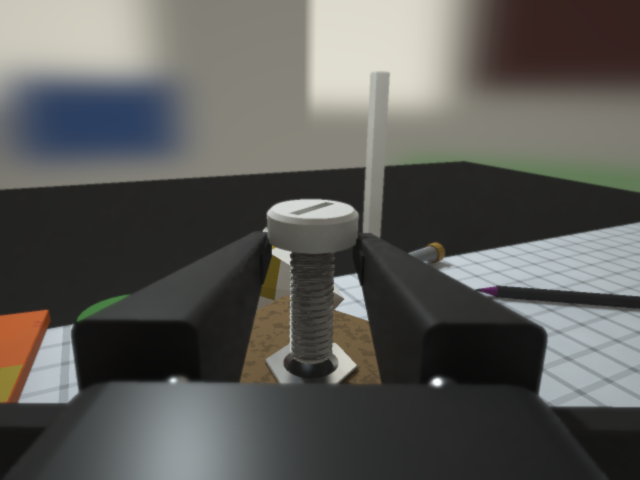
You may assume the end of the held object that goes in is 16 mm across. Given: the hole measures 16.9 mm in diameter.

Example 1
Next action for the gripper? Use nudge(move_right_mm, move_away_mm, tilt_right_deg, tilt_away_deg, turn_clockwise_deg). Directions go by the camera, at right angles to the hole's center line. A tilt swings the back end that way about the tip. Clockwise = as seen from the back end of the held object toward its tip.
nudge(0.0, -0.3, 0, 0, 0)

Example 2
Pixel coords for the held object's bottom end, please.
(311, 352)

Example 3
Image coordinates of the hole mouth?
(311, 362)

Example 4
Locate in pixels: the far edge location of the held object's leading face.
(311, 342)

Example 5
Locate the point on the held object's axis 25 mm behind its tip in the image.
(311, 290)

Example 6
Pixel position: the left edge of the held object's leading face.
(291, 352)

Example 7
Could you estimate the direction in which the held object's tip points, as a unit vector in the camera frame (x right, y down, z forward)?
[-0.02, 0.95, 0.30]

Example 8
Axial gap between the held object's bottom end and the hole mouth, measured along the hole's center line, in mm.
3.7 mm

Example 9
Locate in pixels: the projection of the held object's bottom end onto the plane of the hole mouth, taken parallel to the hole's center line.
(310, 361)
